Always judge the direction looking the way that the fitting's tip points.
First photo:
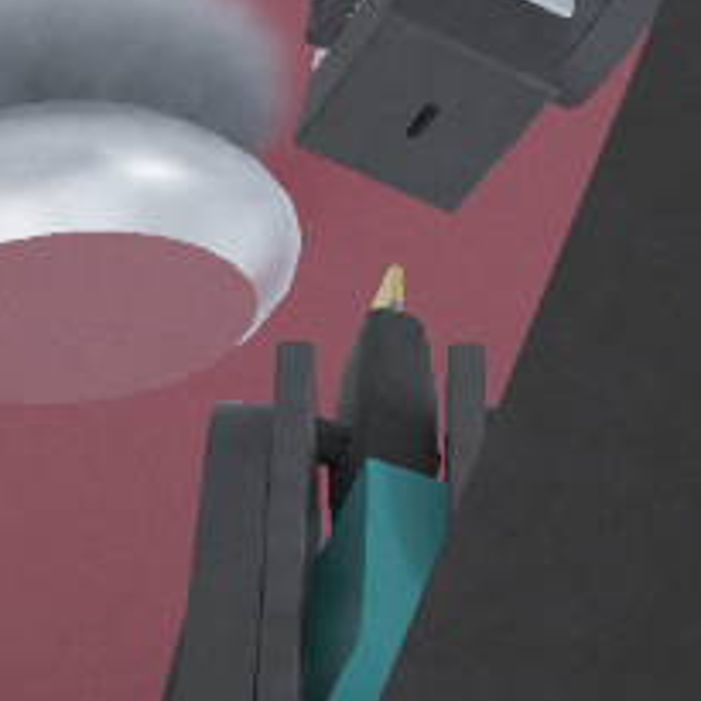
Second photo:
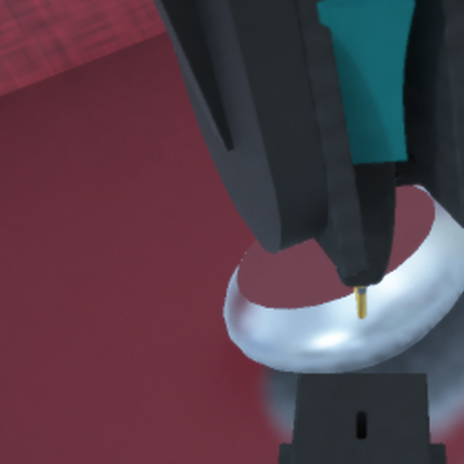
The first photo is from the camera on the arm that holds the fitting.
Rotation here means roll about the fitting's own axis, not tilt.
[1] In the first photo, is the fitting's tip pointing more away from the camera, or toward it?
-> away
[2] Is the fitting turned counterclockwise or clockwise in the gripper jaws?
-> clockwise
